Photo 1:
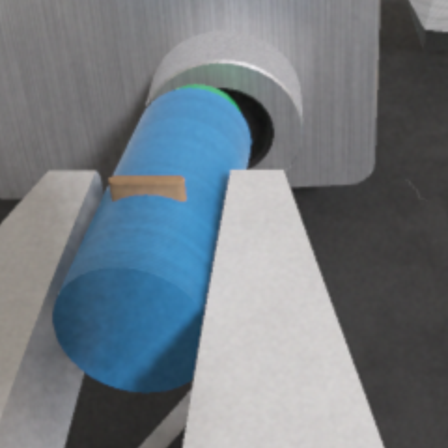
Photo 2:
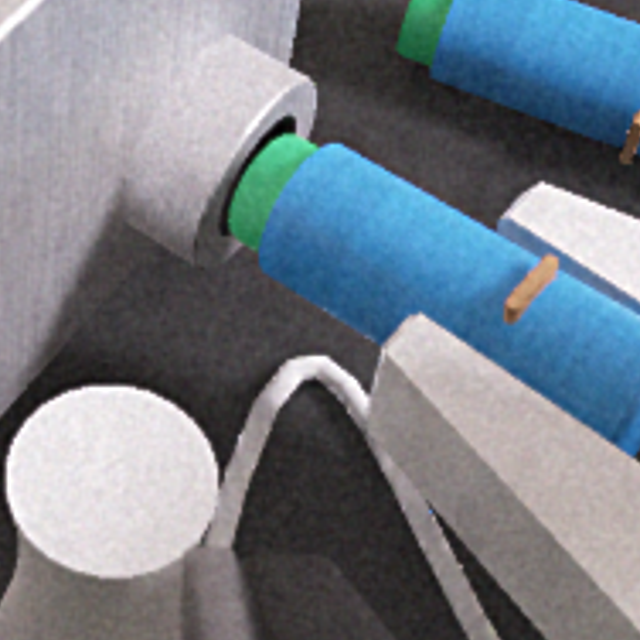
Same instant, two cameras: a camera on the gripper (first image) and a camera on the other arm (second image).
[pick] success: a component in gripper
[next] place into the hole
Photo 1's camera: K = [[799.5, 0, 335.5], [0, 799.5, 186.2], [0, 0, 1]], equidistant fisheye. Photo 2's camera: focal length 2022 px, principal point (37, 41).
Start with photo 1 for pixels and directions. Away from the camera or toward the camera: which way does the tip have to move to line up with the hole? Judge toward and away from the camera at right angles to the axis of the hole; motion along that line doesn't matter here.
Away

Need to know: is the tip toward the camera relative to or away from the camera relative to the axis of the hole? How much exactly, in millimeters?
3.3 mm toward

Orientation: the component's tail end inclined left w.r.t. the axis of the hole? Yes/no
Yes

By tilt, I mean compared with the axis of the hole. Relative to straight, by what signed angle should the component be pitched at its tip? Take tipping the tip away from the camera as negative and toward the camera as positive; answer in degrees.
+5°

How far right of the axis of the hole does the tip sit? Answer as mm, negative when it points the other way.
-4.4
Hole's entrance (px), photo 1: (222, 133)
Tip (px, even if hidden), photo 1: (199, 123)
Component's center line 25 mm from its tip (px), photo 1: (175, 196)
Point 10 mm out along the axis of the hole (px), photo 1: (220, 163)
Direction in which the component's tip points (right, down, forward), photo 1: [0.00, -0.51, 0.86]
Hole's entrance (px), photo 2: (258, 176)
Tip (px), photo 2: (264, 186)
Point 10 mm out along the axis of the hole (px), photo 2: (319, 212)
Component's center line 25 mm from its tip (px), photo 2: (420, 279)
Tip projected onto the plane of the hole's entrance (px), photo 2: (245, 175)
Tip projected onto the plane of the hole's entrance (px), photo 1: (200, 115)
